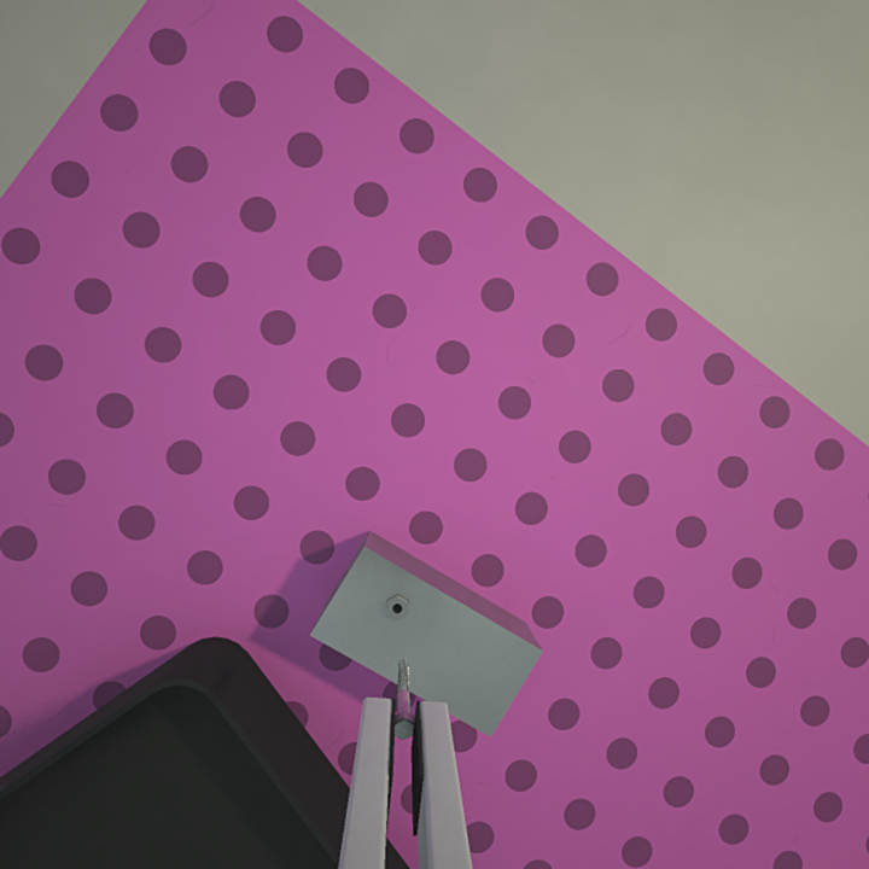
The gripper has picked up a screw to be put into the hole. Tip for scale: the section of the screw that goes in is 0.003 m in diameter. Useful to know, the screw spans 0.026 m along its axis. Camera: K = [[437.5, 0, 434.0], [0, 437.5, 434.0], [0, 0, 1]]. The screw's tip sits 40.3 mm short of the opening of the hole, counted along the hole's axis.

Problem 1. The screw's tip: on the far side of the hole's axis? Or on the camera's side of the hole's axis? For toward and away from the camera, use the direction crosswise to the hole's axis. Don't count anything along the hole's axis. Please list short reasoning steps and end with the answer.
Tip at (403, 663), hole at (397, 608)
Gap along the axis ≈ 40.3 mm
Pushed straight in, it lands at (403, 604)
Its miss has a component of 4.1 px towards the camera
Scale that way ≈ 2.64 px/mm
Offset = 4.1 / 2.64 = 1.6 mm
Answer: camera's side
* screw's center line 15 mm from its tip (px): (403, 698)
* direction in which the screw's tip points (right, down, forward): [-0.08, -0.05, 1.00]
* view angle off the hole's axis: 23 degrees
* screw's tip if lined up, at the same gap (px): (394, 669)
